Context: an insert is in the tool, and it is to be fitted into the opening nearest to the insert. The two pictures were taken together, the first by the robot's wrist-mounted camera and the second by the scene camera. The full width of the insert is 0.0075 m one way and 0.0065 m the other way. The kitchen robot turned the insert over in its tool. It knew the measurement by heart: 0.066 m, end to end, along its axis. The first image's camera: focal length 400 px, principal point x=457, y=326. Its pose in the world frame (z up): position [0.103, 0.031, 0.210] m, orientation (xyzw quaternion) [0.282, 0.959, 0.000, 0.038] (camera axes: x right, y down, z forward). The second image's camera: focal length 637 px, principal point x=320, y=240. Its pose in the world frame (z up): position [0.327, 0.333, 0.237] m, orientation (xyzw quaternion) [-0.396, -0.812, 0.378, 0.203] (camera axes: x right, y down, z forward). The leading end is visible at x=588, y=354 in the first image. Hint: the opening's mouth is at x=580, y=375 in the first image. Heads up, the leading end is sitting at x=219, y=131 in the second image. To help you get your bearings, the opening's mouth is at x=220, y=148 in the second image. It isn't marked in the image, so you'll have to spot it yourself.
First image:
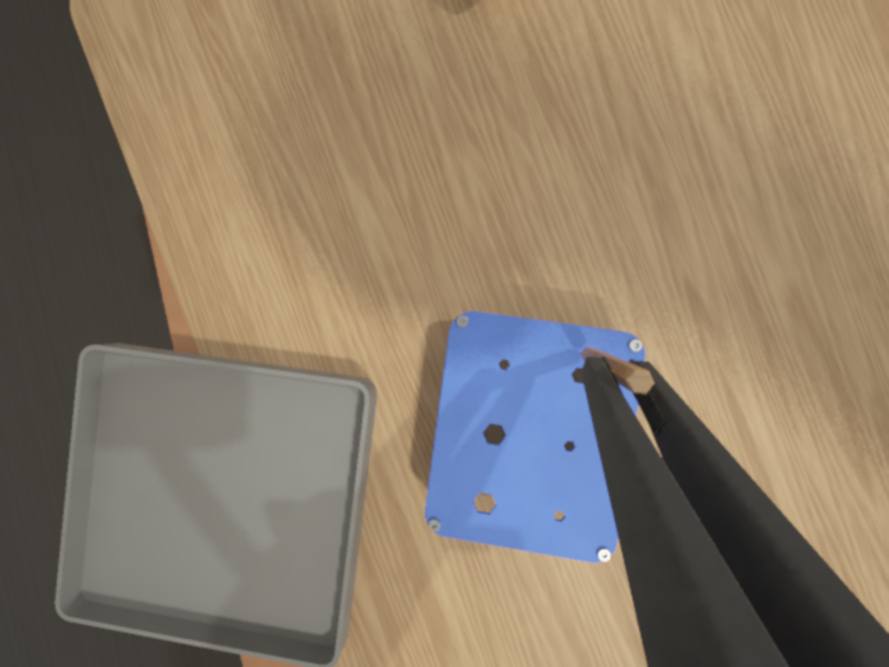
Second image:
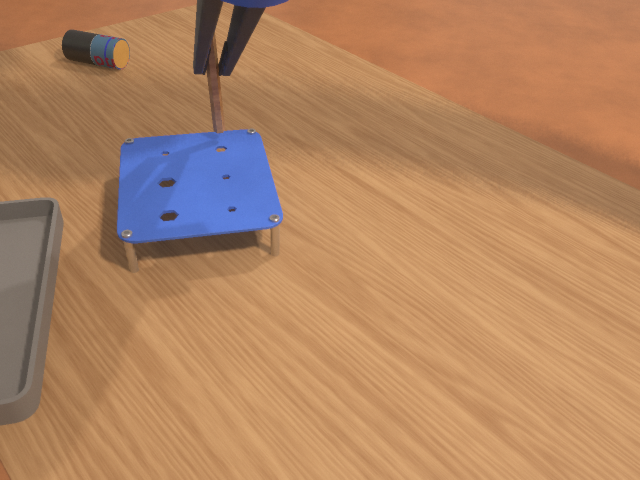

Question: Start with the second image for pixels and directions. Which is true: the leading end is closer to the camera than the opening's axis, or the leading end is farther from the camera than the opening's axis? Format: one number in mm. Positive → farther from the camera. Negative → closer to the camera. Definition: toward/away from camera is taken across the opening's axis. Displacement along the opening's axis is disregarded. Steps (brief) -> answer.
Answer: The second image: leading end at x=219, y=131, opening at x=220, y=148
The first image: leading end at x=588, y=354, opening at x=580, y=375
Let g be the gap along the axis, d the offset away from the second image's camera, and s the offset to the right in the second image
s ≈ 0.1 mm
In the second image it looks 11.2 mm out along the axis: 0.86 g + 0.51 d = 11.2
In the first image it looks -9.8 mm across the axis (down is positive): -0.94 d - 0.35 s = -9.8
Solving: g = 6.9 mm, d = 10.4 mm
=> 10.4

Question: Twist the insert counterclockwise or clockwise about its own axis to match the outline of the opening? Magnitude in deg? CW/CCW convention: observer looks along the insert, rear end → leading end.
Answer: 3 degrees clockwise

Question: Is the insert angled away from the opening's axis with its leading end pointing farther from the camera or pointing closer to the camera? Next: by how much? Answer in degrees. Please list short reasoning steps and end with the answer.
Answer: If it were straight, the insert would be seen about 61° from end-on
It's seen about 59° from end-on
Its rear end leans 61 - 59 = 2° closer to the camera, so its leading end points farther from the camera
=> 2 degrees farther
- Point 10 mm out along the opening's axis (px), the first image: x=585, y=378
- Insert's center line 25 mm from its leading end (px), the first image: x=603, y=362
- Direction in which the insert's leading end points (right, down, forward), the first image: [0.11, -0.05, 0.99]
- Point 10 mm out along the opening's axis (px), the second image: x=219, y=134
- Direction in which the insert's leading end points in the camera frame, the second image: [-0.01, 0.75, 0.66]
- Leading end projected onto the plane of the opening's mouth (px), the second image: x=220, y=140
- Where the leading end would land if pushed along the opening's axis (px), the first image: x=584, y=353

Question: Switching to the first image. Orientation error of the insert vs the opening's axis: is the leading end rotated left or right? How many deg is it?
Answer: 2 degrees right

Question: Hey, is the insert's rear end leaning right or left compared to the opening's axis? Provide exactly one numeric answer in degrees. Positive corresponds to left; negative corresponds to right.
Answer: 2
